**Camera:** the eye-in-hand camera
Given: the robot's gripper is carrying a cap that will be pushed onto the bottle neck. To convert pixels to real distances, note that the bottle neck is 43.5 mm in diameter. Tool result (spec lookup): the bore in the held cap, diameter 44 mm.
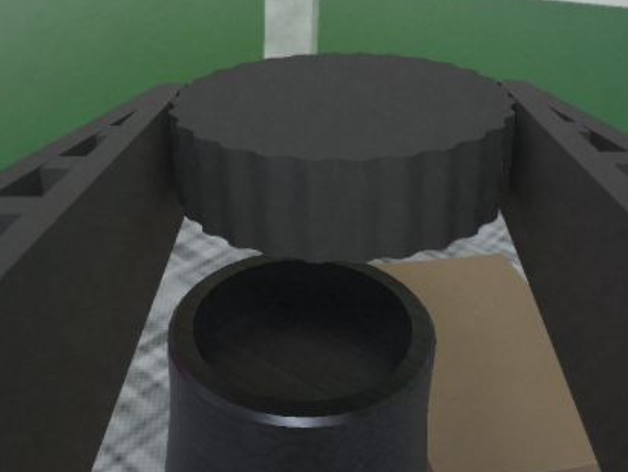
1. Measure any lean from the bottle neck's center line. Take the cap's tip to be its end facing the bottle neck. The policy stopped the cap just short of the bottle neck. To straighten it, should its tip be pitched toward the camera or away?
Its tip should be pitched away from the camera.

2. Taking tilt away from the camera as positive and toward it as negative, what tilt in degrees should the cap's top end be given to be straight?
-2.4°

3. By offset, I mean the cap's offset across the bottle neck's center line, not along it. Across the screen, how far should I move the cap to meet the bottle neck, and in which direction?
4.8 mm to the left

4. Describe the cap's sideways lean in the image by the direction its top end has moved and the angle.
Left, 3.8°
